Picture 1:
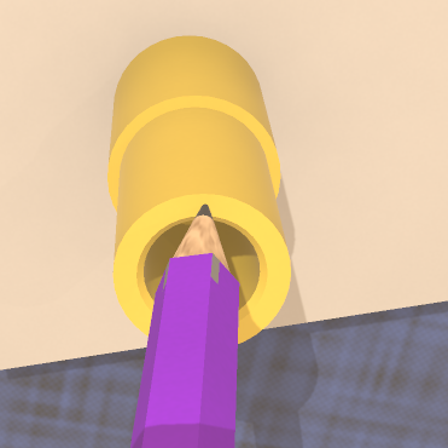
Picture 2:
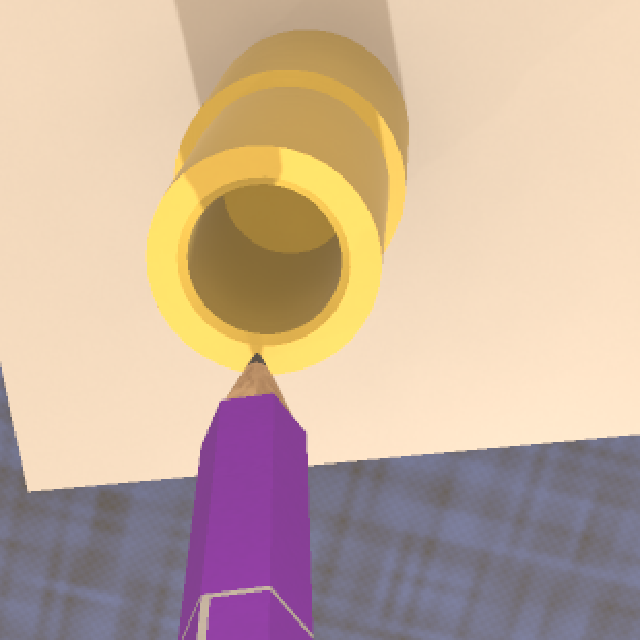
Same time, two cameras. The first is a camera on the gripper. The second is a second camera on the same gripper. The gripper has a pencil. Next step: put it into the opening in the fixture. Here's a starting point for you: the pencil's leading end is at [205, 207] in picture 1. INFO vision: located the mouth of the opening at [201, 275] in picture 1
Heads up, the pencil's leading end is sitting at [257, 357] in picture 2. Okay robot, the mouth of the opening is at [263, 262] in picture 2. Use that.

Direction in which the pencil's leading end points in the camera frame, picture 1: [0.08, -0.43, 0.90]
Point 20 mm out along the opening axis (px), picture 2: [243, 320]
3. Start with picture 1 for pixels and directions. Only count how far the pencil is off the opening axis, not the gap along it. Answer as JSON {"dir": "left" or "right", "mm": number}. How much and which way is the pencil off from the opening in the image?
{"dir": "right", "mm": 1}
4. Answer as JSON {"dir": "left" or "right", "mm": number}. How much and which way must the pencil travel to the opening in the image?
{"dir": "left", "mm": 1}
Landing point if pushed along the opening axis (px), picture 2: [257, 357]
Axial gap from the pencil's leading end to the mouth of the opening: 0 mm
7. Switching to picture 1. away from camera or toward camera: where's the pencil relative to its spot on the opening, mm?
toward camera, 11 mm
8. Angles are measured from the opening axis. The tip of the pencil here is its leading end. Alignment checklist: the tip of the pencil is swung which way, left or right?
right
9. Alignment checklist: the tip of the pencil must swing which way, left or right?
left
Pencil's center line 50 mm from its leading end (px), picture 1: [184, 416]
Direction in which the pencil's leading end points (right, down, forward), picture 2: [-0.03, -0.38, 0.92]
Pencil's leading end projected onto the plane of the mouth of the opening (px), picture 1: [205, 206]
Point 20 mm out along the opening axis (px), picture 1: [208, 349]
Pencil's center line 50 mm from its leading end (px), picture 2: [247, 564]
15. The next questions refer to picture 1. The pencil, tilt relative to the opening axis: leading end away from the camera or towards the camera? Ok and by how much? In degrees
Away, 0.7°
